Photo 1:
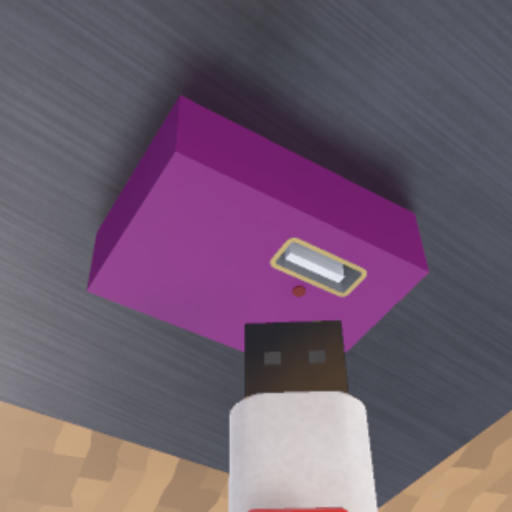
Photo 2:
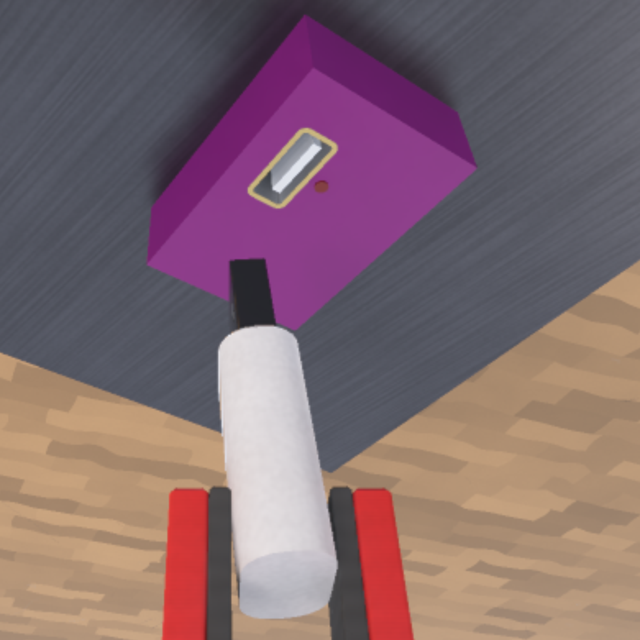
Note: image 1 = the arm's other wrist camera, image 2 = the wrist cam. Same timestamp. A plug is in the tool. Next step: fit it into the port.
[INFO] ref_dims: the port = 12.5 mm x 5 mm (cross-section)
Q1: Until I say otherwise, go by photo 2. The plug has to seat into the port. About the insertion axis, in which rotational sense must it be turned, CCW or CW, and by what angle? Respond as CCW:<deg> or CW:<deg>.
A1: CW:34
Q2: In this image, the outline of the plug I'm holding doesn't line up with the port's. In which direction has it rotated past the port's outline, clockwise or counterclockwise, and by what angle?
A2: Counterclockwise, 34°.
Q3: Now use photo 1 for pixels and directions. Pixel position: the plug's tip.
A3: (292, 331)
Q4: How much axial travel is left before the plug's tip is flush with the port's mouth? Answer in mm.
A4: 18.5 mm
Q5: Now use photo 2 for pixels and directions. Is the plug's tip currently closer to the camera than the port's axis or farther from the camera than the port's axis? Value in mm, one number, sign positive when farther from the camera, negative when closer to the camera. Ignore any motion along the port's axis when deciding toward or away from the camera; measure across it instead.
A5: 4.1
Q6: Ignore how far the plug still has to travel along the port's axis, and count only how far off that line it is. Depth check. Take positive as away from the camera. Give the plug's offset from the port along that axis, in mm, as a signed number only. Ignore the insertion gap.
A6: +4.1
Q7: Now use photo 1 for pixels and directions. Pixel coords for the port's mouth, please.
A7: (318, 268)
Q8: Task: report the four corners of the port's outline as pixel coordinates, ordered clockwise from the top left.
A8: (292, 240), (363, 272), (343, 293), (273, 263)
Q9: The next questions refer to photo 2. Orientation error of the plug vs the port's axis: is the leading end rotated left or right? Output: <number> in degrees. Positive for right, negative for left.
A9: -4
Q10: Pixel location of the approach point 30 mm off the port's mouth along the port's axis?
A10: (308, 335)
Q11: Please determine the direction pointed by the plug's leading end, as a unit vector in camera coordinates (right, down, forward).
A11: [-0.08, -0.72, 0.69]
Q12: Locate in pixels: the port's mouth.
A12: (291, 169)
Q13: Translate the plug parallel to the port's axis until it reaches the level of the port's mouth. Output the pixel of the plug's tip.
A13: (243, 195)
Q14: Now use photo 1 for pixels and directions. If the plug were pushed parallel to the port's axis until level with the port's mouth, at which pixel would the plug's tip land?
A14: (285, 234)
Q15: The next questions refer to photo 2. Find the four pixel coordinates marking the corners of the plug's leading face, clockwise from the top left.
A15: (228, 258), (265, 256), (262, 319), (228, 321)
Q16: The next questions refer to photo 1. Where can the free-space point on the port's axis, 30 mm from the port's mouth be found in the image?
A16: (337, 436)
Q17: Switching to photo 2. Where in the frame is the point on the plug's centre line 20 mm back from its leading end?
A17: (264, 423)
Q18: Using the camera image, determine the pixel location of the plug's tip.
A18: (246, 290)
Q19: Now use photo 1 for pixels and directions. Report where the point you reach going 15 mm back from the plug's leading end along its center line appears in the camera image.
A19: (298, 435)
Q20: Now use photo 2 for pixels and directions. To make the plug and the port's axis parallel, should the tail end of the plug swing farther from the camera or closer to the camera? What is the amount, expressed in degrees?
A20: 1° closer
